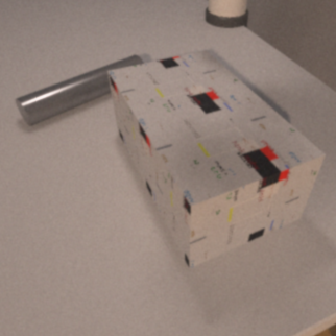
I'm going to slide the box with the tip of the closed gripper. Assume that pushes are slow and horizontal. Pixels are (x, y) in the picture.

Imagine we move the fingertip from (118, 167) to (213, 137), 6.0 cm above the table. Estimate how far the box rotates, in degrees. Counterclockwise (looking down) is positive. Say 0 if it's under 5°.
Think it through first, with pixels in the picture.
In the picture, it goes mostly right.
The center of mass is at (199, 141). Projected to the push's height, it's at (199, 127).
The push's line passes below the center of mass.
Pushing right, below the center of mass, turns it counterclockwise.
Answer: 25
